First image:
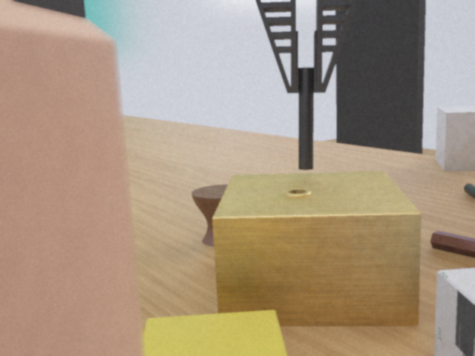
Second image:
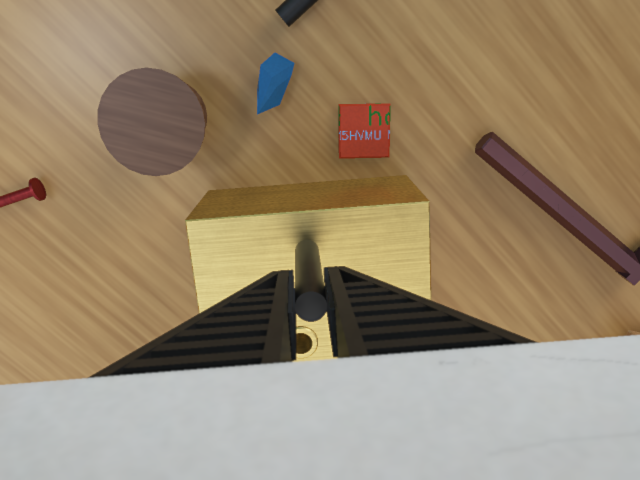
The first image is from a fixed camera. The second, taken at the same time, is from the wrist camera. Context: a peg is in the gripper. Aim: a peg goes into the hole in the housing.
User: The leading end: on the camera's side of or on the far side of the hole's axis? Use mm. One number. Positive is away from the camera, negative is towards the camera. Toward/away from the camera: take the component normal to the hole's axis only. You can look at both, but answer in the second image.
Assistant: -31
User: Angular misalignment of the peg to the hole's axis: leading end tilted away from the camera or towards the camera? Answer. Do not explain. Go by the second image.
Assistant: away
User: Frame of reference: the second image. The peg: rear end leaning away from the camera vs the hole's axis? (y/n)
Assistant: no
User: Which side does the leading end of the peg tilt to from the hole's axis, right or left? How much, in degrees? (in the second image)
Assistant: left, 1 degree
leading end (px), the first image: [305, 168]
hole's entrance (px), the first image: [297, 191]
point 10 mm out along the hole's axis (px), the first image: [296, 167]
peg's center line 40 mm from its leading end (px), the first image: [306, 79]
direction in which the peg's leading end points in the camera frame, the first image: [0.02, 0.99, 0.16]
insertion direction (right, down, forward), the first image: [0.05, 0.98, 0.21]
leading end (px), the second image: [306, 251]
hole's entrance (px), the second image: [300, 343]
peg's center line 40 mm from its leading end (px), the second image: [310, 298]
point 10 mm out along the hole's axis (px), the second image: [300, 359]
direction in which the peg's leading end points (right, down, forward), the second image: [-0.04, -0.24, 0.97]
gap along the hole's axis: 3 mm
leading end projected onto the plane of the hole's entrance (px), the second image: [306, 247]
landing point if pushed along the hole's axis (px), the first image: [306, 175]
